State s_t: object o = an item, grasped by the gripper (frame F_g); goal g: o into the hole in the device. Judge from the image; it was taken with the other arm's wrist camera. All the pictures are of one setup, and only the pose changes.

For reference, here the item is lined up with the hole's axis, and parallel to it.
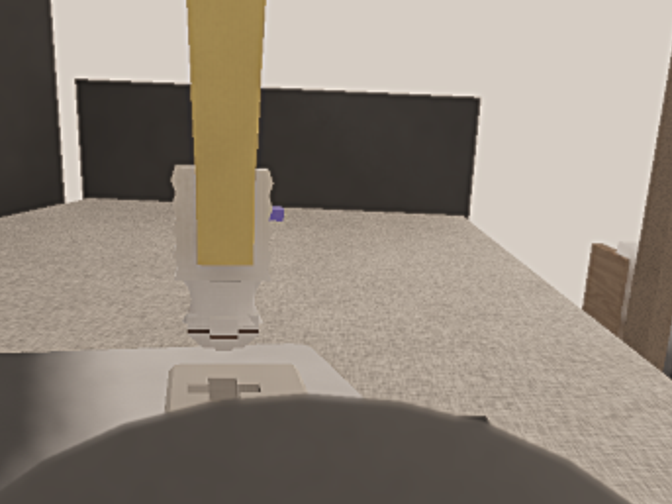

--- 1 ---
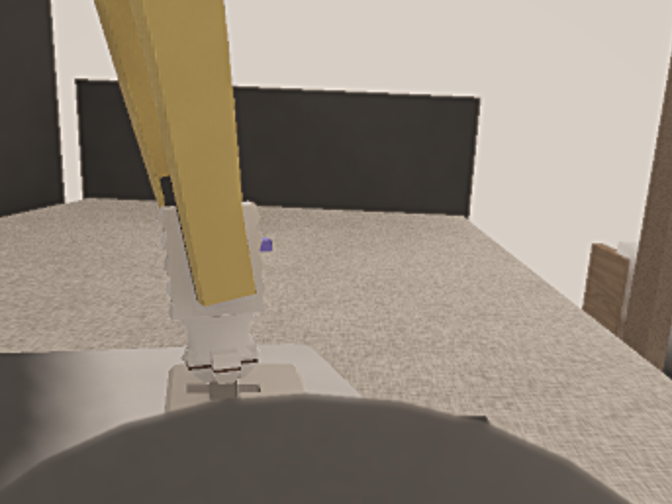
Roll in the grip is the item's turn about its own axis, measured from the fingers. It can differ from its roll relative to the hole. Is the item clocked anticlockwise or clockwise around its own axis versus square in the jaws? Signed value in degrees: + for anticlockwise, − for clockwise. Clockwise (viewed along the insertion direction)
-6.5
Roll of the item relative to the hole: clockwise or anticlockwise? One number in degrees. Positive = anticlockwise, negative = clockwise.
+7.9
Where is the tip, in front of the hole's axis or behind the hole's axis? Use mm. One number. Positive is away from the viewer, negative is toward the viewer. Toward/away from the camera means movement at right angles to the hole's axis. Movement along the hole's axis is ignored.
0.0
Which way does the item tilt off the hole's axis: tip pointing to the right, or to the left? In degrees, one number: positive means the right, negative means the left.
+4.6
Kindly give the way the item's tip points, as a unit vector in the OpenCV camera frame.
[0.04, 0.94, 0.35]

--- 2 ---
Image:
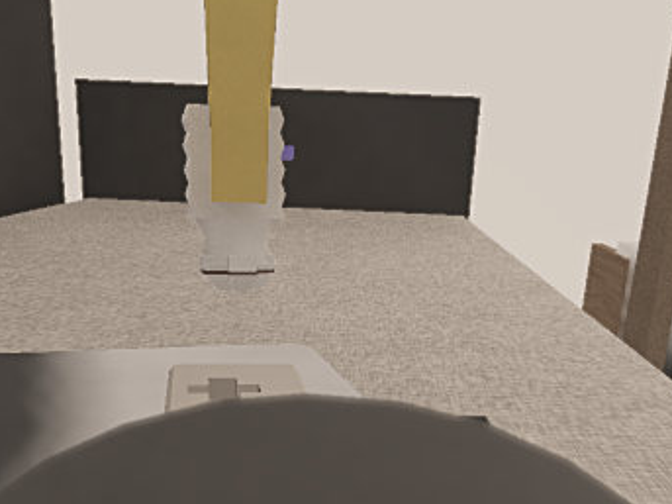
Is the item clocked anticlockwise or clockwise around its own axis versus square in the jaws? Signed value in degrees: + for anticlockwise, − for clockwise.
+6.6
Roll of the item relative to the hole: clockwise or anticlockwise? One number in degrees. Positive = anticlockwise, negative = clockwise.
+6.5
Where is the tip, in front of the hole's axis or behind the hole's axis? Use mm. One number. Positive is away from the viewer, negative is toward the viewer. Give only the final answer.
+5.4
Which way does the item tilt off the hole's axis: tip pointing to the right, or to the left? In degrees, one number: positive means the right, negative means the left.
+2.0
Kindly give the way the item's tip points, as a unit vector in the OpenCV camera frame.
[0.00, 0.97, 0.26]

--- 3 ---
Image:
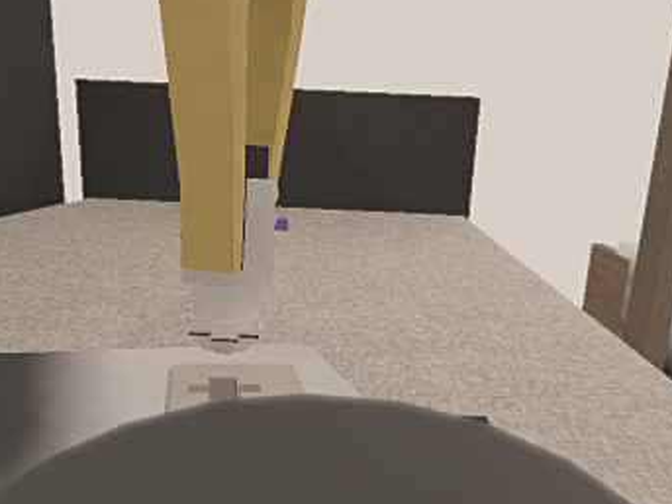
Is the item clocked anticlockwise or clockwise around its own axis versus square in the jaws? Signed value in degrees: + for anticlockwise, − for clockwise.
+22.1
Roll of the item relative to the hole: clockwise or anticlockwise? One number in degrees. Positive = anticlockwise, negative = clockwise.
-1.4
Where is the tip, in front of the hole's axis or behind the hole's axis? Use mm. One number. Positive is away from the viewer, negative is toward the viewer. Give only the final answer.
+5.9
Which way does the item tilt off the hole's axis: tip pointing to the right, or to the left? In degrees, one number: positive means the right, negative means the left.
-2.6
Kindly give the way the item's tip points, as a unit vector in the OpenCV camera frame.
[-0.09, 0.94, 0.32]

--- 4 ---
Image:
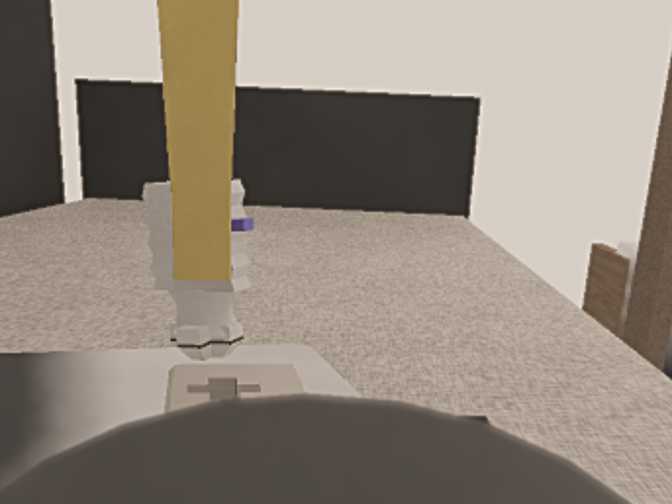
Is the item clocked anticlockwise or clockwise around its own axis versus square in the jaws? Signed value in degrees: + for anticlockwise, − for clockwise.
-31.0
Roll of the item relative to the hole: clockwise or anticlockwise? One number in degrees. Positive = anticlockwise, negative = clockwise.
-31.0
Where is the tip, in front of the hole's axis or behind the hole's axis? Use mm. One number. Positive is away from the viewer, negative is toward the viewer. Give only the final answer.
+4.1
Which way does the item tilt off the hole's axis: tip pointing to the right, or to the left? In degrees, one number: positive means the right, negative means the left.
+4.5
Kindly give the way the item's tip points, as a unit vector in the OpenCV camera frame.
[0.04, 0.95, 0.32]

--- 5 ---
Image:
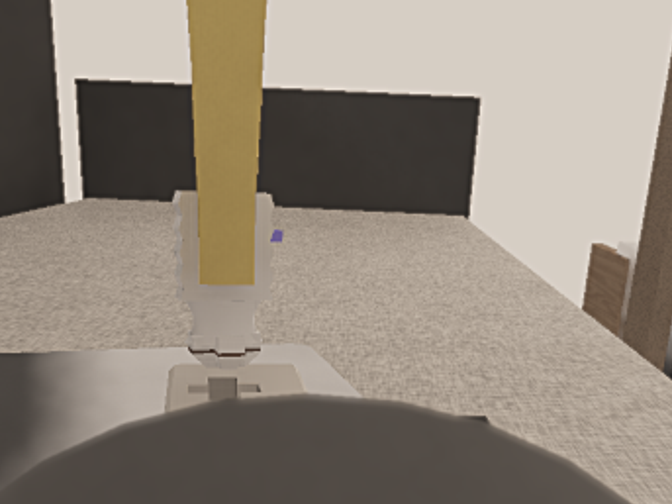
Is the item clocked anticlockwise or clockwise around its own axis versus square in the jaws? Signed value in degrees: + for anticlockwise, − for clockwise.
+10.9
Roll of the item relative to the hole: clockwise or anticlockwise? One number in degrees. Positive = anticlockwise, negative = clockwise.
+10.9
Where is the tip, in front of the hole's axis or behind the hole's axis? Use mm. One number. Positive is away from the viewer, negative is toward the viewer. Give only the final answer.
+2.3
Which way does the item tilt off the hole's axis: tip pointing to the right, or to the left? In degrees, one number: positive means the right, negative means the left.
+0.1
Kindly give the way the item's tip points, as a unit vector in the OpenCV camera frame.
[-0.03, 0.96, 0.28]

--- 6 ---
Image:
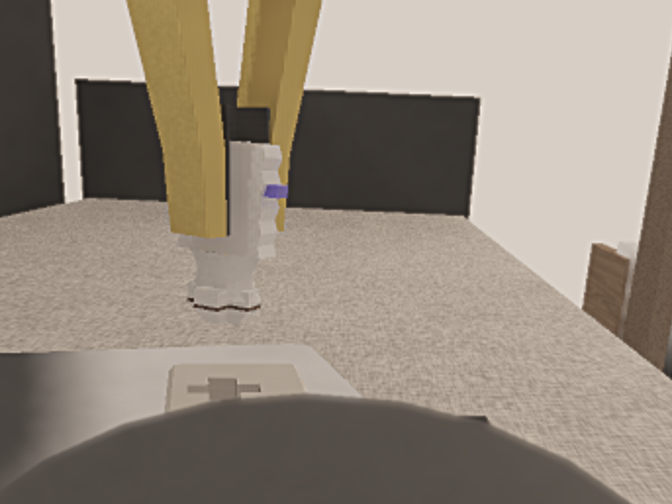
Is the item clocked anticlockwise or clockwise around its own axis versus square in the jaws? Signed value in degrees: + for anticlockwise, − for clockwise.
+15.3
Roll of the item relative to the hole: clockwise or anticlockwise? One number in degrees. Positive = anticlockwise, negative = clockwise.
-32.1
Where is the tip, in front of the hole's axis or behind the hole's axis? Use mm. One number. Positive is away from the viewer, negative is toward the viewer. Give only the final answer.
+2.7
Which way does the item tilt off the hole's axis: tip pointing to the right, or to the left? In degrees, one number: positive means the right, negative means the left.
-2.7
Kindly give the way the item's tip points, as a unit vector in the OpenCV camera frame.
[-0.09, 0.94, 0.33]

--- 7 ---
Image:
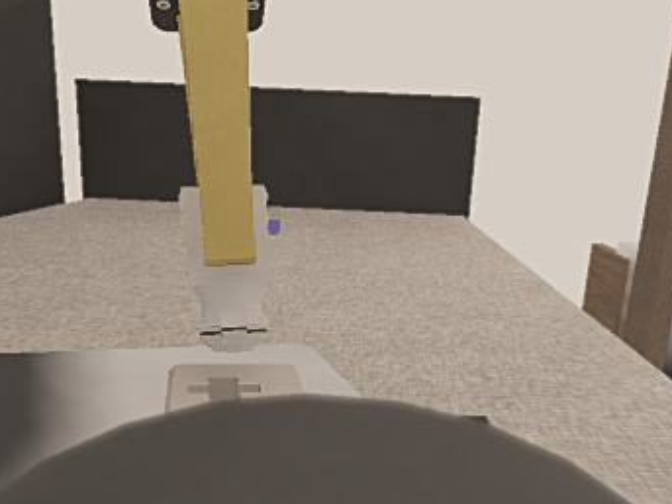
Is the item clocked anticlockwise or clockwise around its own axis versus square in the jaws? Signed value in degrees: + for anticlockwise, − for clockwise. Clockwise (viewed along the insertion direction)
0.0
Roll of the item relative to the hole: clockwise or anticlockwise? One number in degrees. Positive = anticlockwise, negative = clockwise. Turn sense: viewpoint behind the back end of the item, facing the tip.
0.0
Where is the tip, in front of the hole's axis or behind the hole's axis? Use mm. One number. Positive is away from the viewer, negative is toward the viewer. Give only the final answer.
+11.9
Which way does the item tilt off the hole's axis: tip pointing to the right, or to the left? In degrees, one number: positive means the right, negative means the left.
+4.0
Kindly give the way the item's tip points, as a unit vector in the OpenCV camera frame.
[0.08, 1.00, -0.02]
